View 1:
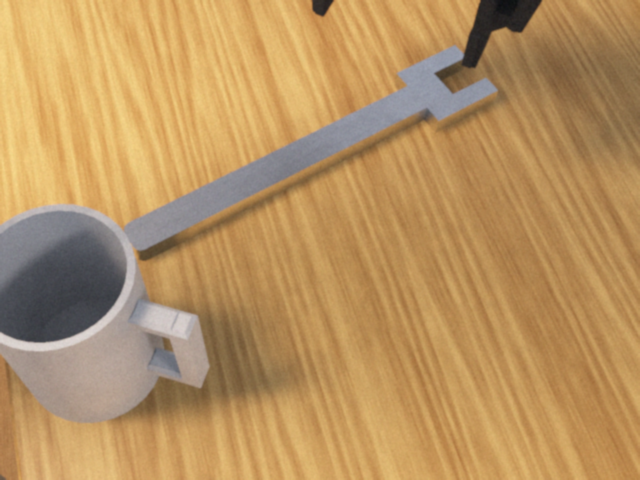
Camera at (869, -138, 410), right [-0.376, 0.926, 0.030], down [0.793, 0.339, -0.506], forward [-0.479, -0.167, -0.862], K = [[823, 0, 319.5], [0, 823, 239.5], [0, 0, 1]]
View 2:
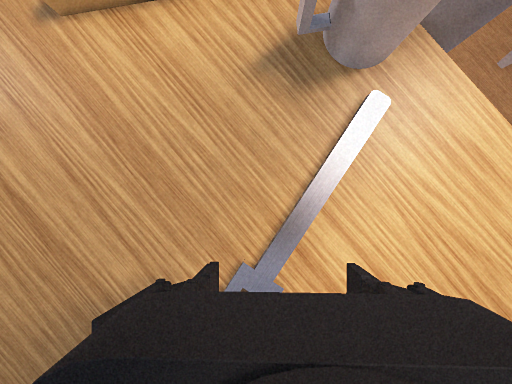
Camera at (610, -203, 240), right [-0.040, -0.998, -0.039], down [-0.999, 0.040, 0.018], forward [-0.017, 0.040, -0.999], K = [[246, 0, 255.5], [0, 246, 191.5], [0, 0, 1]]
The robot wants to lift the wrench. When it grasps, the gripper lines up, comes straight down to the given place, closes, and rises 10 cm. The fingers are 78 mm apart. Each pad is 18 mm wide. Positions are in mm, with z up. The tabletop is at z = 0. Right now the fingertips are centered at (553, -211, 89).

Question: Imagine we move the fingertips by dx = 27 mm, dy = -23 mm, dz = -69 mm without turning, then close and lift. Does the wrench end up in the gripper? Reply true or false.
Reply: false
